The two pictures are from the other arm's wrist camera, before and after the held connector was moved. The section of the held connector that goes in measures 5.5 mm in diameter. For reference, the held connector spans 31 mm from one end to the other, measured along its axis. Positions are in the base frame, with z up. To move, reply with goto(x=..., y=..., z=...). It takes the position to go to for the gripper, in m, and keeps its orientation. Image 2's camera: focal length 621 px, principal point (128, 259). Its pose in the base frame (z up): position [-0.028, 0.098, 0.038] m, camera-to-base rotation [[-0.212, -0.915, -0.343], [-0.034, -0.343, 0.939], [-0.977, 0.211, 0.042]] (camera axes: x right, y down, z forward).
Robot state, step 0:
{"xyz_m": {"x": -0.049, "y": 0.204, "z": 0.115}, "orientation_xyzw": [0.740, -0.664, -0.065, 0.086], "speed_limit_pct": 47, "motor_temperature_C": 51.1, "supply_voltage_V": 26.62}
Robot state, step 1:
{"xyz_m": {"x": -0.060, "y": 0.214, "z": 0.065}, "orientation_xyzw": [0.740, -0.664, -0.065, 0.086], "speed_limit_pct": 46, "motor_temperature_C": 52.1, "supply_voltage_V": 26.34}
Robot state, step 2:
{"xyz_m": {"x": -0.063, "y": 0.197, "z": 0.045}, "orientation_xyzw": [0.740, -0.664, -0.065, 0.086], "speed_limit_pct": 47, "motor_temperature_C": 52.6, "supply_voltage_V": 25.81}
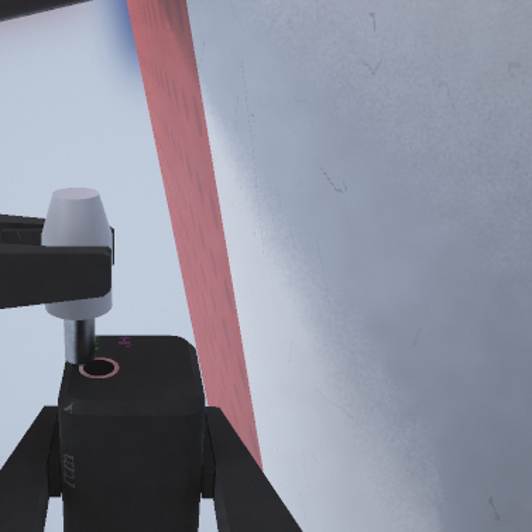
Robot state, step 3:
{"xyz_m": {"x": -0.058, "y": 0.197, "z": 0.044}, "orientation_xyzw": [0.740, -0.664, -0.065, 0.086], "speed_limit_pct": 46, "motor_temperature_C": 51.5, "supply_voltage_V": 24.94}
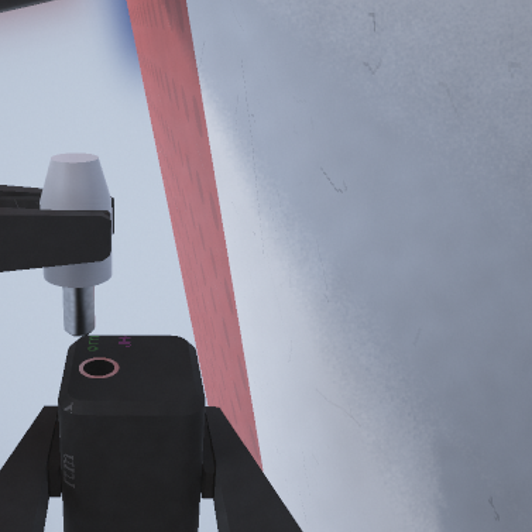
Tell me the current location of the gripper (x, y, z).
{"x": -0.058, "y": 0.197, "z": 0.044}
